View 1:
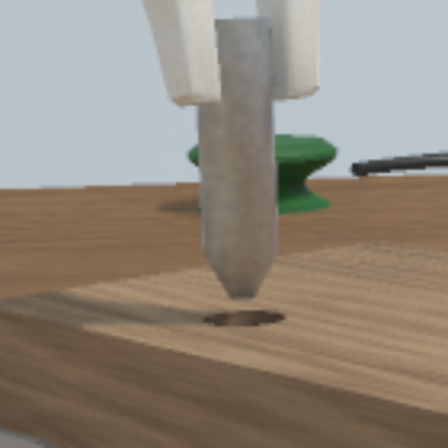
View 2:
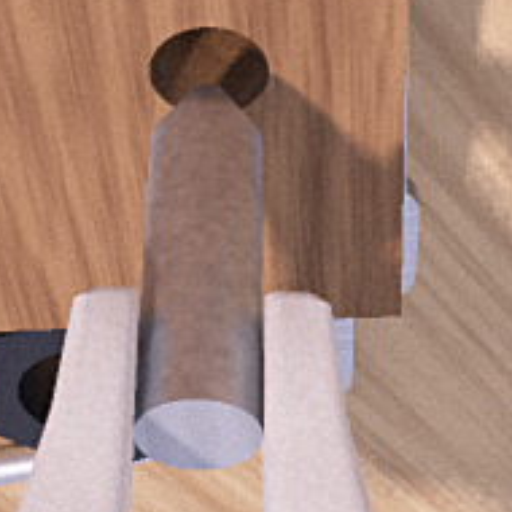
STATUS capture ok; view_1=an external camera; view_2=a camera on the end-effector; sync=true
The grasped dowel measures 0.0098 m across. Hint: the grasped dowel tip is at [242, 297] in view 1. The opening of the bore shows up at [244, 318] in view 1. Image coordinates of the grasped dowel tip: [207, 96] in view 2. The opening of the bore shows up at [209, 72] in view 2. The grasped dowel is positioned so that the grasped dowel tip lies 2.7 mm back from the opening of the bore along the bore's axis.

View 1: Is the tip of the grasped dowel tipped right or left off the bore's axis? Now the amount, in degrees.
0°
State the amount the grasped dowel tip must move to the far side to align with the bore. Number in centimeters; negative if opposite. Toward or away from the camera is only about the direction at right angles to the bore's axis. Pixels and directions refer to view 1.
0.0
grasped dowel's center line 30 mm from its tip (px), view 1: [233, 66]
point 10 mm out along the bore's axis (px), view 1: [241, 242]
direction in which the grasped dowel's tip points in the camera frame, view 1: [0.01, 0.99, 0.16]
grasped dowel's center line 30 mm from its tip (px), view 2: [199, 370]
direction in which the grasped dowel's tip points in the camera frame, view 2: [0.04, -0.80, 0.60]
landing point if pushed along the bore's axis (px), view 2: [207, 75]
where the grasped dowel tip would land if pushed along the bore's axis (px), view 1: [243, 318]
